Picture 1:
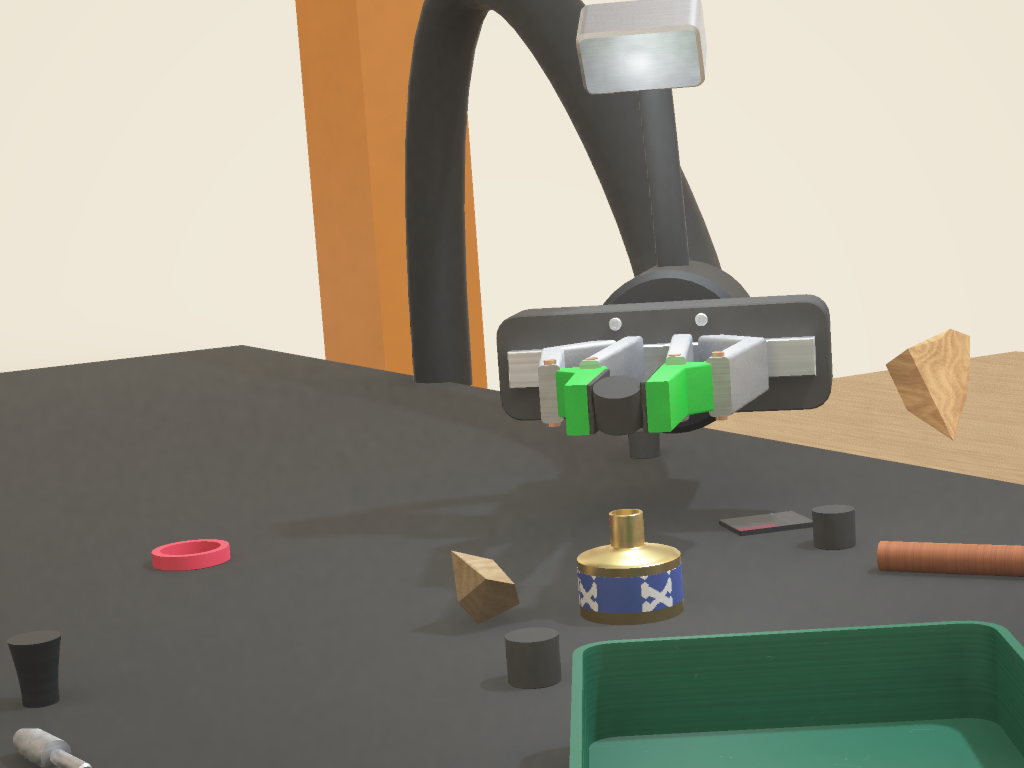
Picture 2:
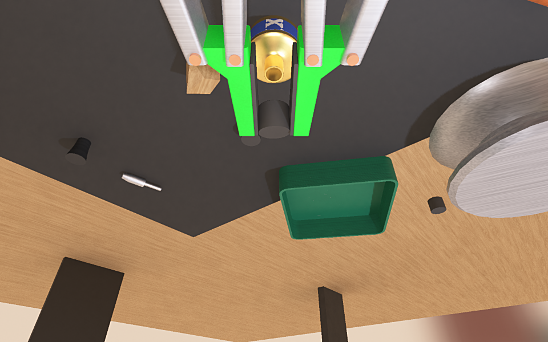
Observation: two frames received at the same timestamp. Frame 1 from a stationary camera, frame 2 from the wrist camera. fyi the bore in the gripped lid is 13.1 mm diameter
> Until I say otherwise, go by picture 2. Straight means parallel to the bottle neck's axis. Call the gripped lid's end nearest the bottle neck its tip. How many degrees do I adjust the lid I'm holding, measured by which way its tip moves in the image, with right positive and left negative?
2.0°
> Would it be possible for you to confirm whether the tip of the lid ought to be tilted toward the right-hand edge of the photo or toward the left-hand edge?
It ought to be tilted toward the right-hand edge.
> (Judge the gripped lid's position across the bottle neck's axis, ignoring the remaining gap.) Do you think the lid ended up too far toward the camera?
Yes
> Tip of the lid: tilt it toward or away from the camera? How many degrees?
Away, 20.8°
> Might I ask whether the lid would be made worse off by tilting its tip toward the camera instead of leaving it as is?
Yes
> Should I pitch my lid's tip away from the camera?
Yes.
